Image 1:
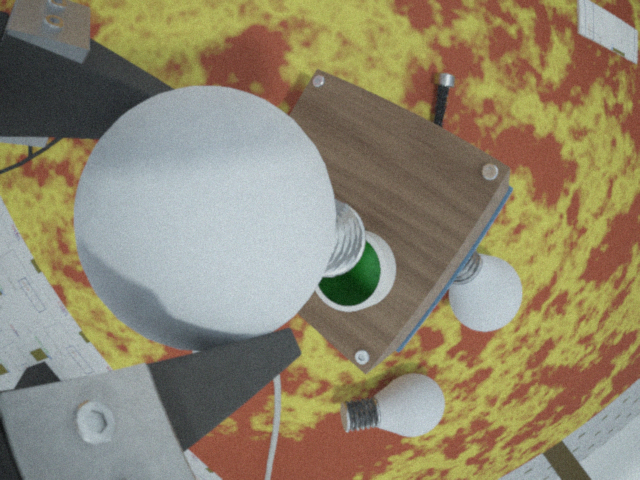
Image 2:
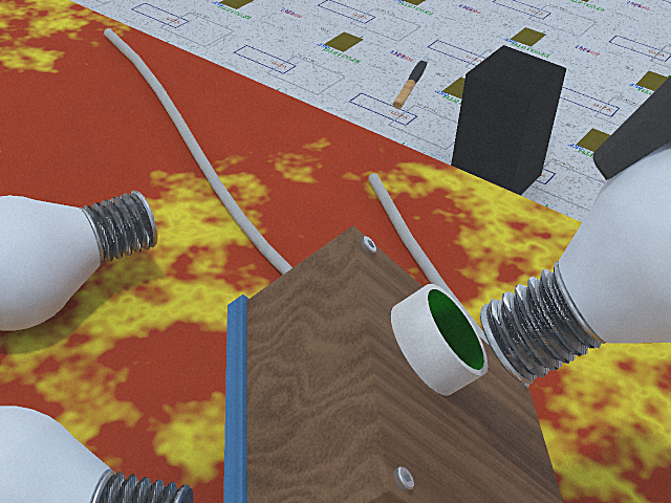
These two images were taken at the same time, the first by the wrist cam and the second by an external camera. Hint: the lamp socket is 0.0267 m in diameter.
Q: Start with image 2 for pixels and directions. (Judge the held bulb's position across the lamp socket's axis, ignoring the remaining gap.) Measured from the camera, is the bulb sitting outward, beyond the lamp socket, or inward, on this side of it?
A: Inward
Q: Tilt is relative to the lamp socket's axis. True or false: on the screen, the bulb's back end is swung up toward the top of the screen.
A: False
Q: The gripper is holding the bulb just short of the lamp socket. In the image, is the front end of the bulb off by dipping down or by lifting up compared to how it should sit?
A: up
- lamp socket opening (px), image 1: (346, 270)
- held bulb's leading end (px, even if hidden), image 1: (332, 238)
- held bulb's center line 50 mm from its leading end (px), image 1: (230, 222)
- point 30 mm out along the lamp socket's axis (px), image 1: (302, 274)
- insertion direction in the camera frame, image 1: [0.50, 0.04, 0.87]
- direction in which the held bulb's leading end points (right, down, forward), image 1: [0.49, 0.07, 0.87]
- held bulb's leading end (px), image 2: (504, 345)
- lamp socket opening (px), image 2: (456, 328)
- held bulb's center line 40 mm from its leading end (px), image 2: (631, 274)
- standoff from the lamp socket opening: 1.00 cm
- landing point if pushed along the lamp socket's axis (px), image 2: (475, 362)
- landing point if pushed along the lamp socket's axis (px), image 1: (344, 239)
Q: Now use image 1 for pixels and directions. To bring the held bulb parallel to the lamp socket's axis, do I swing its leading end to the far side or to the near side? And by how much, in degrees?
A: near side, 0.6°
